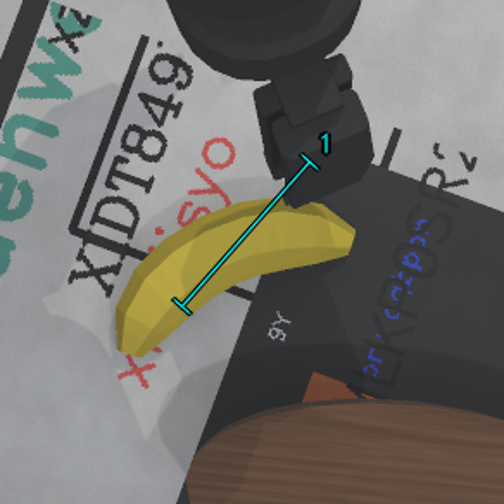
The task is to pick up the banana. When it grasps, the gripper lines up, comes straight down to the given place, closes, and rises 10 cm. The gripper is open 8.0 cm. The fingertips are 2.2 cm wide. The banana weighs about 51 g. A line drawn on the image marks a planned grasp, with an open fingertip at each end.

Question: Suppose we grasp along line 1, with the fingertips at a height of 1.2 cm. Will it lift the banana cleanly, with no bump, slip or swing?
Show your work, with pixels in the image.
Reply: Open fingertips: [181, 306] and [309, 161]
Way in: a finger hits the banana at [158, 288].
Answer: No.
